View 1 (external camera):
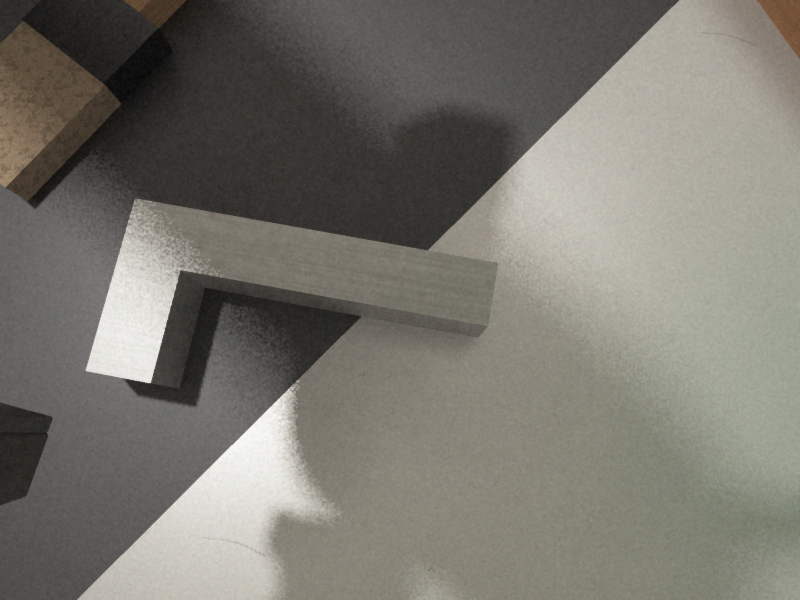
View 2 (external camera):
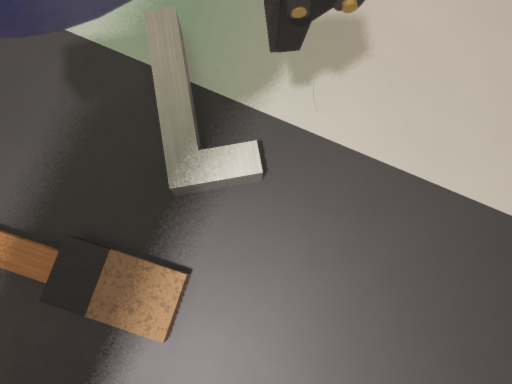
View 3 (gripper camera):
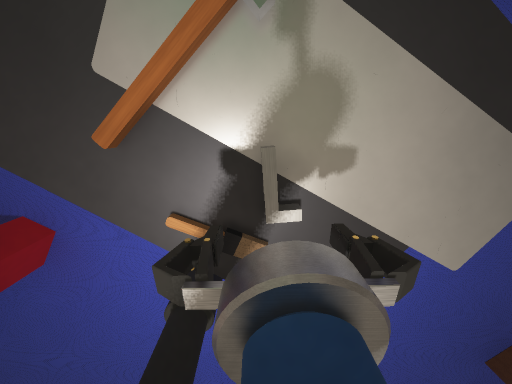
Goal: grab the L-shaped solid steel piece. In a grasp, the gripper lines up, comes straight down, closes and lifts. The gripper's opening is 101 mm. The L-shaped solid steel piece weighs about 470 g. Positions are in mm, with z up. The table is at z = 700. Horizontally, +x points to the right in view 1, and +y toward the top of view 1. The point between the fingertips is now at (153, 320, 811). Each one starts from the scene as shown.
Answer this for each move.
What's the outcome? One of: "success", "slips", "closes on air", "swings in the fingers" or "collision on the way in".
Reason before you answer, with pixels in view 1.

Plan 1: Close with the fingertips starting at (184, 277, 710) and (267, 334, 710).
Open fingertips: (357, 393) and (626, 208)
Their height above the table: 10 mm
Way in: clear.
The fingers overlap it by 13 mm from their tips.
They meet a corner or a slope.
That's too steep for friction to hold.
Answer: slips

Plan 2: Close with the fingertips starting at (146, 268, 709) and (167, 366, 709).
Open fingertips: (228, 426) and (309, 116)
Their height above the table: 9 mm
Way in: clear.
The fingers overlap it by 14 mm from their tips.
Width at the pads: 18 mm
Once gripped, the pads press on it head-on.
Weight: about 470 g
Center of mass: (275, 283), 6 mm horizontally from the middle of where it's gripped
The pads can hold that.
Answer: success

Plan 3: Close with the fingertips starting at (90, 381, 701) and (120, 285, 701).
Open fingertips: (92, 88) and (155, 370)
Their height above the table: 1 mm
Way in: a finger hits the L-shaped solid steel piece at (108, 375).
Answer: collision on the way in

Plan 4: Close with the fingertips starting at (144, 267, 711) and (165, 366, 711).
Open fingertips: (219, 426) and (302, 113)
Their height above the table: 11 mm
Way in: clear.
The fingers overlap it by 12 mm from their tips.
Width at the pads: 18 mm
Once gripped, the pads press on it head-on.
Weight: about 470 g
Center of mass: (275, 283), 8 mm horizontally from the middle of where it's gripped
The pads can hold that.
Answer: success

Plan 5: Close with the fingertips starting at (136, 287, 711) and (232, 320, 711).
Open fingertips: (198, 358) and (515, 252)
Their height above the table: 11 mm
Way in: a finger hits the L-shaped solid steel piece at (166, 325).
Answer: collision on the way in
